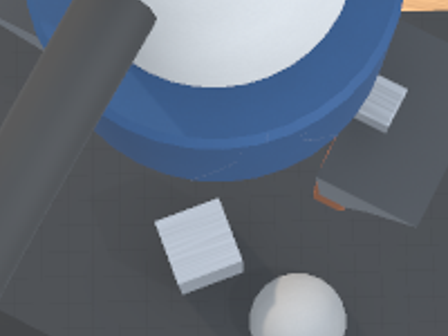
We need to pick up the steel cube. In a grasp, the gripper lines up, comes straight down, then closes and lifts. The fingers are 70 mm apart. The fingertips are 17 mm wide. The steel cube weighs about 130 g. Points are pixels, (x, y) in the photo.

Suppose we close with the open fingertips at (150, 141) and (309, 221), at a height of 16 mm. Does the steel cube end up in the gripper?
No.
